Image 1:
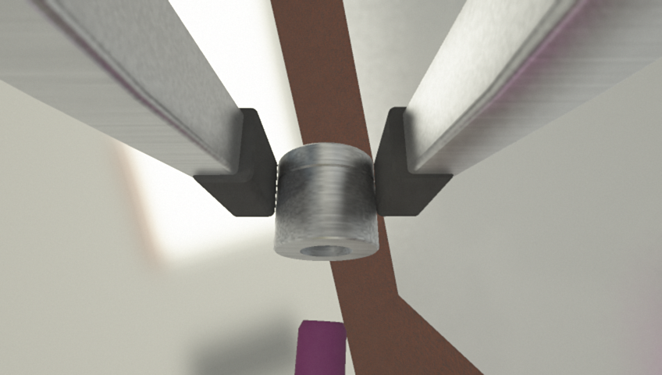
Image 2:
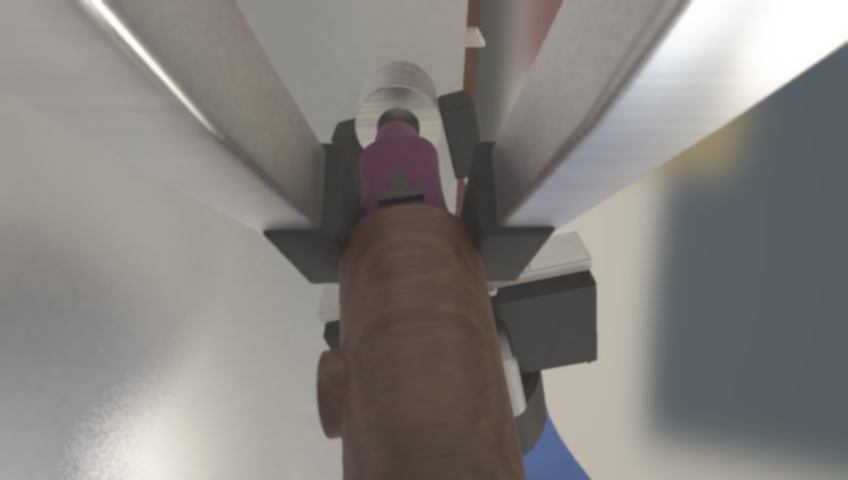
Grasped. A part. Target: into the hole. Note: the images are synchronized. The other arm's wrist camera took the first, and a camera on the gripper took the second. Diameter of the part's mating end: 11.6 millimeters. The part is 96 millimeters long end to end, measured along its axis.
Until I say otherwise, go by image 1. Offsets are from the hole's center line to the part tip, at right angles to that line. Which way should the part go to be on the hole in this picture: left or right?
right
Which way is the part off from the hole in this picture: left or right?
left
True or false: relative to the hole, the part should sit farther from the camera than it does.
False
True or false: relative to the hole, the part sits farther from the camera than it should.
True
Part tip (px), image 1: (323, 321)
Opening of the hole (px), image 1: (326, 251)
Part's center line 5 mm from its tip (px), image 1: (321, 344)
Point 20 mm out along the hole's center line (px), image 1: (326, 339)
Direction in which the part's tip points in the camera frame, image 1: [0.05, -0.92, 0.40]
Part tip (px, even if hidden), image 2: (396, 138)
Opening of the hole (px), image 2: (398, 128)
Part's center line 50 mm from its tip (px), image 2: (410, 262)
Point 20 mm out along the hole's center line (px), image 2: (397, 160)
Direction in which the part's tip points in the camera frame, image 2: [-0.10, -0.62, 0.78]
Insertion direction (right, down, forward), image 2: [-0.03, -0.63, 0.78]
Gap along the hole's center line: 16.1 mm
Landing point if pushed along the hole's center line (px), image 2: (397, 114)
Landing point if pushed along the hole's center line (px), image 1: (322, 255)
